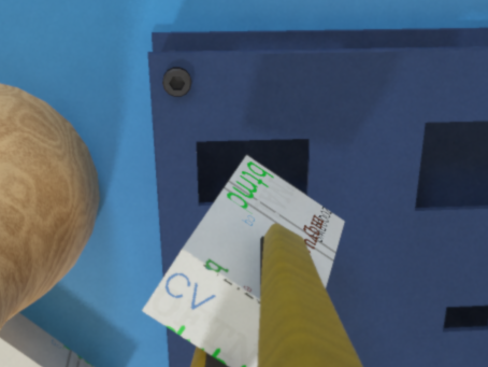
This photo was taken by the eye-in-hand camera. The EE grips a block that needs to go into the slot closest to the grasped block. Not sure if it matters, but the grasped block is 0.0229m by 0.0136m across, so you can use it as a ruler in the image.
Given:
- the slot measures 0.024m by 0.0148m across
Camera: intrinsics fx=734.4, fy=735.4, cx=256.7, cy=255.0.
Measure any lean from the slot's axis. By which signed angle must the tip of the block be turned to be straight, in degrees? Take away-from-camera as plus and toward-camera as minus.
-5°
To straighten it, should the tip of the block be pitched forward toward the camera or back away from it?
The tip should be pitched forward toward the camera.
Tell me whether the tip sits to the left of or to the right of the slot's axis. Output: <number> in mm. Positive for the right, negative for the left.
3
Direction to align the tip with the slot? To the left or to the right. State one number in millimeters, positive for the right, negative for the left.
-3
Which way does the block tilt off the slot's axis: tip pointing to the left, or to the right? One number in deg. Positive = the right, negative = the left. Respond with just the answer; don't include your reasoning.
17
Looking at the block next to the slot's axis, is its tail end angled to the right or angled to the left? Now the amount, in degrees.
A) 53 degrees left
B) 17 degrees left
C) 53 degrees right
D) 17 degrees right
B
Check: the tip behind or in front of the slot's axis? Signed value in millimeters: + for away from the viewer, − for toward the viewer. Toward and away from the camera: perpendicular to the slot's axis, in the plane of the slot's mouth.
3
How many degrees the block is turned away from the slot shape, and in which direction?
31° clockwise
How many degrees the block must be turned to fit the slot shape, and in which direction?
31° counterclockwise
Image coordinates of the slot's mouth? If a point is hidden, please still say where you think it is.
[253, 172]
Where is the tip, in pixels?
[277, 213]
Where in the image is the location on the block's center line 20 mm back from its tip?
[254, 260]
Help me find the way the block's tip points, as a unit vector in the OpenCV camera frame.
[0.22, -0.46, 0.86]
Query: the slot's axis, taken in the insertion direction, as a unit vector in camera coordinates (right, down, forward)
[-0.08, -0.49, 0.87]
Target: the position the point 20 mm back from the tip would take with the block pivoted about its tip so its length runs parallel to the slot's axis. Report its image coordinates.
[289, 264]
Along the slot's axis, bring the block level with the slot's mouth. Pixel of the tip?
[269, 181]
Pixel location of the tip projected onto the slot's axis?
[259, 204]
